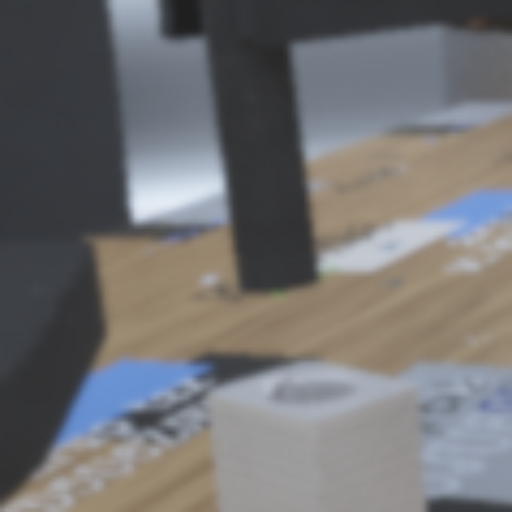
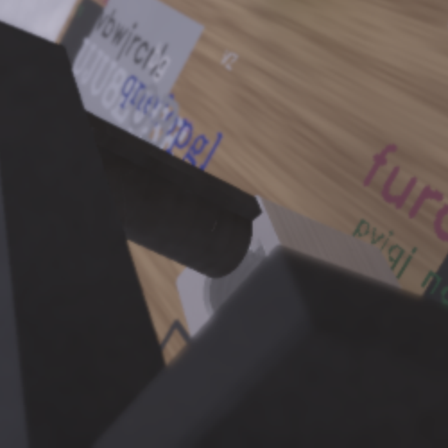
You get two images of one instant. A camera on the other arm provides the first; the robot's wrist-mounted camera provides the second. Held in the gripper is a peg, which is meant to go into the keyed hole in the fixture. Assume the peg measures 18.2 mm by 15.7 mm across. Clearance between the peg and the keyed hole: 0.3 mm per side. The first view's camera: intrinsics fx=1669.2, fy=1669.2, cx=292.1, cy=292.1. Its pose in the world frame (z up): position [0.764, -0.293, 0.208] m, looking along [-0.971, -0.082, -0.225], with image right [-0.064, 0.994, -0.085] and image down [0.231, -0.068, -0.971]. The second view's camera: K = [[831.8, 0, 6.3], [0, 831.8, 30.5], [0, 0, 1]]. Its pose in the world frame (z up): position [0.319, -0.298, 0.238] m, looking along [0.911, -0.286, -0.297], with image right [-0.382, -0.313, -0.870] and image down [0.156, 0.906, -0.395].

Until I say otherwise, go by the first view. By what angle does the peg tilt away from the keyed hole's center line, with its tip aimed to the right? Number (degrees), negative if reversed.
2.4
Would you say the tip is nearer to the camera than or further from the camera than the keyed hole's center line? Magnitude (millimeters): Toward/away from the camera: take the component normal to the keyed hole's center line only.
Further, 16.3 mm
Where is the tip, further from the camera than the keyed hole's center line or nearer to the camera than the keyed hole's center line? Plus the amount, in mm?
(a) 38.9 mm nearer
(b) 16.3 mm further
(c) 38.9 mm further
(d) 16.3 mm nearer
b
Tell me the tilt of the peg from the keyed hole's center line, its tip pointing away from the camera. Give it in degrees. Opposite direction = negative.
-3.1
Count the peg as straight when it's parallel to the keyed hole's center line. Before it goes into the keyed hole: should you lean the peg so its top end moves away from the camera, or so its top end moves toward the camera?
toward
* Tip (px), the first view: [279, 285]
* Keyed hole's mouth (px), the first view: [311, 388]
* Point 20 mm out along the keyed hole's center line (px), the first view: [302, 282]
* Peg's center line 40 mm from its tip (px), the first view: [252, 75]
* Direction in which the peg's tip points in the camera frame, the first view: [0.13, 0.98, 0.17]
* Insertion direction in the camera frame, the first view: [0.08, 0.97, 0.23]
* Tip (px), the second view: [223, 238]
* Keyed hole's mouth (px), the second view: [230, 282]
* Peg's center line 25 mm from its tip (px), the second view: [120, 189]
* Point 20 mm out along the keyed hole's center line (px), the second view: [154, 253]
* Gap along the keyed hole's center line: 16.1 mm
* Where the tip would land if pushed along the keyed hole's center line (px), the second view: [287, 264]
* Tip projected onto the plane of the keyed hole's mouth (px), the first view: [287, 366]
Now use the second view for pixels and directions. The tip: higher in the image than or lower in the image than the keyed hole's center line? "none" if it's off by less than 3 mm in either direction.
Higher
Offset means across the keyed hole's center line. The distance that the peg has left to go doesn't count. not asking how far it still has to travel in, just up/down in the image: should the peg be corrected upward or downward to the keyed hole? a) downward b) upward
a
